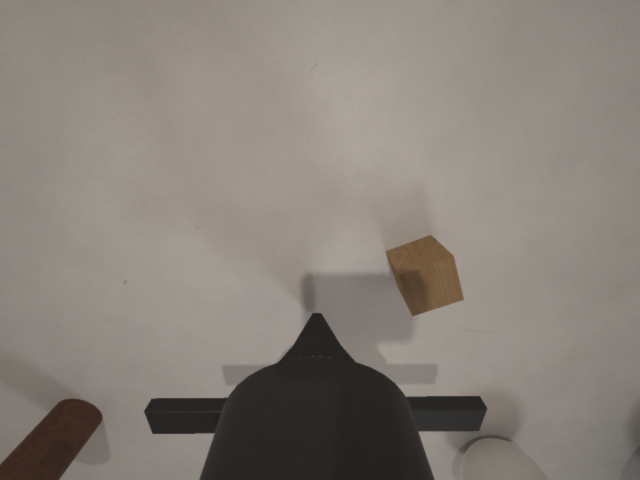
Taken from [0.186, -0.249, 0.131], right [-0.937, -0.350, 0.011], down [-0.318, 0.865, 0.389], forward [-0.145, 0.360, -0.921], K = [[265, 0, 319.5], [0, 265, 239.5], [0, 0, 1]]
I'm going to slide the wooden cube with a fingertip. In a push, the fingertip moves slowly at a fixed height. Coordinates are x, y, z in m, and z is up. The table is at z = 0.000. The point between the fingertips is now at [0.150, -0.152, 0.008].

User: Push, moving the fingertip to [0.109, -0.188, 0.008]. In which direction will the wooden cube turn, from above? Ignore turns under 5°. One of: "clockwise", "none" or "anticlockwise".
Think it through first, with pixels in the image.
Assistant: The push goes from [316, 322] to [408, 292].
In the image, it goes mostly right.
The center of mass is at [422, 273]. Projected to the push's height, it's at [418, 269].
The push's line passes below the center of mass.
Pushing right, below the center of mass, turns it counterclockwise.
Answer: anticlockwise
